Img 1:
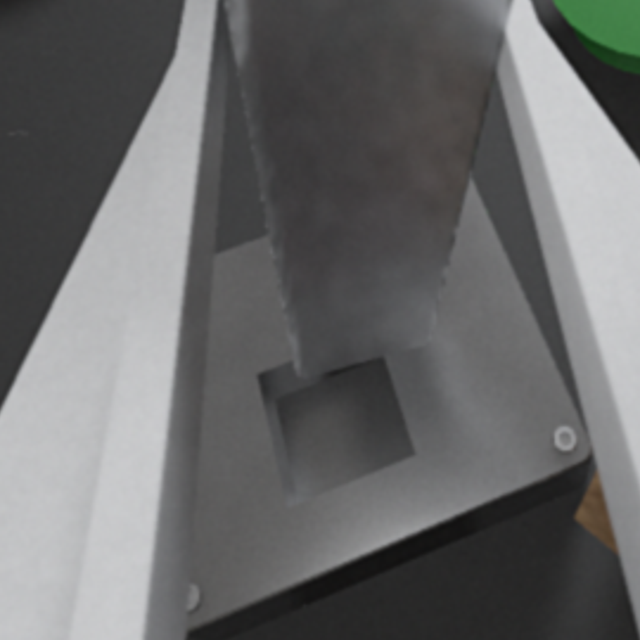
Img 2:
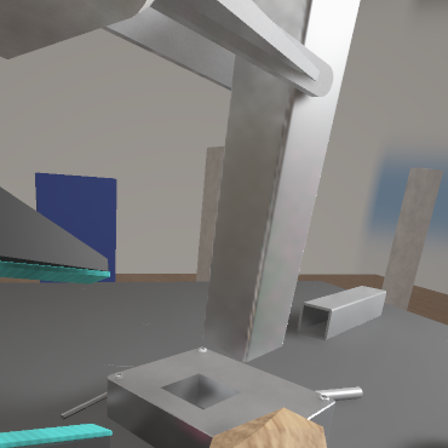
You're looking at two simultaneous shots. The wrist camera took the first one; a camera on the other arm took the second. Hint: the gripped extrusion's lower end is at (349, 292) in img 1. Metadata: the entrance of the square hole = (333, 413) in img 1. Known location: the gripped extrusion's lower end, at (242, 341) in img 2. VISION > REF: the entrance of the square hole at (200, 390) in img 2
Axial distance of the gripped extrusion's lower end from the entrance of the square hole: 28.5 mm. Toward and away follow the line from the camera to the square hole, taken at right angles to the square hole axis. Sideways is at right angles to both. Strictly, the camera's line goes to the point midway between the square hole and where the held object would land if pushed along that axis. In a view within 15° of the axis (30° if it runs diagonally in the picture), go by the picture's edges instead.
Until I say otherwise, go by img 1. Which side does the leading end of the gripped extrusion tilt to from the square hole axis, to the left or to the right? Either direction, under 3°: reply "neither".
Left

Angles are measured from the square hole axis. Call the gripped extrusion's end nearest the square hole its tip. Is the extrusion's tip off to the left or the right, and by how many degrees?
The left, 6°

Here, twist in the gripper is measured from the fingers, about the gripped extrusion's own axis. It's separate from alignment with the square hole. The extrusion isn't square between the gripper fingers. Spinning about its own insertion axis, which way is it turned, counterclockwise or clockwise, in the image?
counterclockwise

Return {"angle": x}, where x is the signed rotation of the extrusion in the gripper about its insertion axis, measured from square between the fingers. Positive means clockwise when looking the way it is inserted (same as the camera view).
{"angle": -10}

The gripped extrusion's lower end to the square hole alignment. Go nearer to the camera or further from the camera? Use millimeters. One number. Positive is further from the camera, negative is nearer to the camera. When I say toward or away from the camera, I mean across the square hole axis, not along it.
-11.6

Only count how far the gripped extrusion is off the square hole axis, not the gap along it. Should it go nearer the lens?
Yes

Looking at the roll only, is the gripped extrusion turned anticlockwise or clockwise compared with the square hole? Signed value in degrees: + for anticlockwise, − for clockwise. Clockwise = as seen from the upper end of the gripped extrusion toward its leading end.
-4

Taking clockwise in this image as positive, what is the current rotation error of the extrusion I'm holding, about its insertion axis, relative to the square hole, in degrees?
+4°

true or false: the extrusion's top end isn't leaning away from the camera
true

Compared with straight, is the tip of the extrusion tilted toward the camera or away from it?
The tip is tilted 7° away from the camera.
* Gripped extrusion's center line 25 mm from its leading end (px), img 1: (349, 251)
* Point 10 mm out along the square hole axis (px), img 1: (326, 400)
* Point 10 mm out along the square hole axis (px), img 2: (202, 372)
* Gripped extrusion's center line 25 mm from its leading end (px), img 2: (250, 295)
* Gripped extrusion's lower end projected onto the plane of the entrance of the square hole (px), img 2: (235, 391)
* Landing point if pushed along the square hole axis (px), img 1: (367, 338)

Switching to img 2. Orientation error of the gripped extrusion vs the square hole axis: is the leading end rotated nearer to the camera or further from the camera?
Further

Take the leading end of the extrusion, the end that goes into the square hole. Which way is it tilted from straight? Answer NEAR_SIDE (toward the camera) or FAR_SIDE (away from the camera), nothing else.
FAR_SIDE
